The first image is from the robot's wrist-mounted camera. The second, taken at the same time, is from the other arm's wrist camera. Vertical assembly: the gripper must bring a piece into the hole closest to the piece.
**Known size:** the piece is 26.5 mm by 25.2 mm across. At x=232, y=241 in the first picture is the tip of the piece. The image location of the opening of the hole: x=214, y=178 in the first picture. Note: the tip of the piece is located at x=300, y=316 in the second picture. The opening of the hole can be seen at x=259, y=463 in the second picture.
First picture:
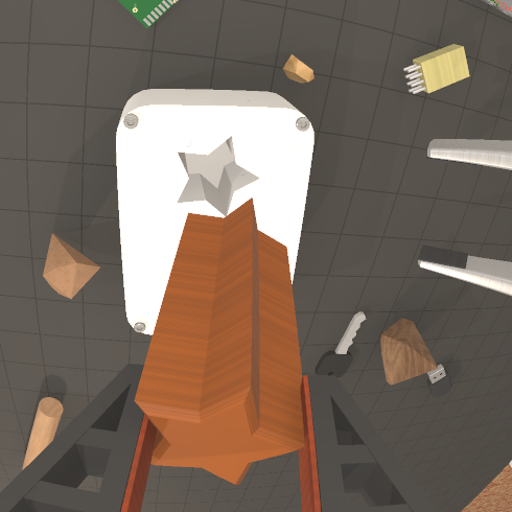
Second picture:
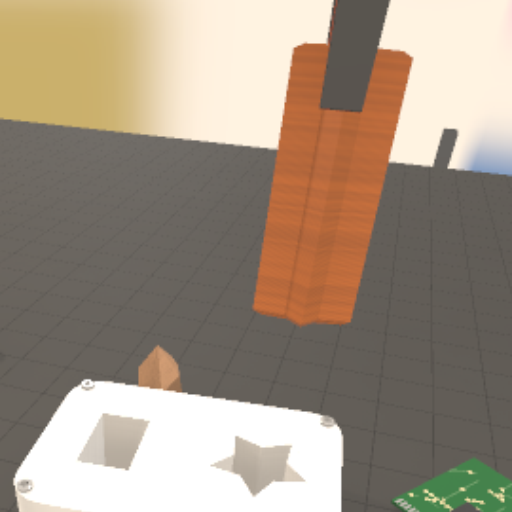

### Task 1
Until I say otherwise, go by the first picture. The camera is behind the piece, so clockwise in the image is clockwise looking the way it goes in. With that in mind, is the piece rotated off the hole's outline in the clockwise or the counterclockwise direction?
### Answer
It's rotated off in the counterclockwise direction.

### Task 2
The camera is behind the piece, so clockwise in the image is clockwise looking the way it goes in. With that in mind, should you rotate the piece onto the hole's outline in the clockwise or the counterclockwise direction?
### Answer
Rotate it in the clockwise direction.

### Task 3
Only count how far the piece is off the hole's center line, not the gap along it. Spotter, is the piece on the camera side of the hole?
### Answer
Yes

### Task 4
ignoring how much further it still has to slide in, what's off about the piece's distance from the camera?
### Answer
it's too close

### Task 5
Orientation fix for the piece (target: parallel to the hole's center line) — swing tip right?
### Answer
no

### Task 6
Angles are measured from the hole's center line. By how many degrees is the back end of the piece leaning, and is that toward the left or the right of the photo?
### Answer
10.3°, toward the left.

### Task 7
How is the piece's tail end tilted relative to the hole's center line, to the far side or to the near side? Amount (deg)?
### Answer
near side, 4.3°

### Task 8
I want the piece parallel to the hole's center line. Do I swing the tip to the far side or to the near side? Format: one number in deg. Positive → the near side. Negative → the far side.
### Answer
4.3
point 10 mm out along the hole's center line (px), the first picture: x=218, y=189
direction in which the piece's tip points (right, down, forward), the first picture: [0.07, -0.44, 0.89]
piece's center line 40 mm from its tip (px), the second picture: x=331, y=154
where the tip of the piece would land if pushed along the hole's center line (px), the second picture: x=272, y=462
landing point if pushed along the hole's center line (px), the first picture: x=210, y=167

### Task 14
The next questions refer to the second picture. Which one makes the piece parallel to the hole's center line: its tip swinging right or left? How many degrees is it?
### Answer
right, 0.6°
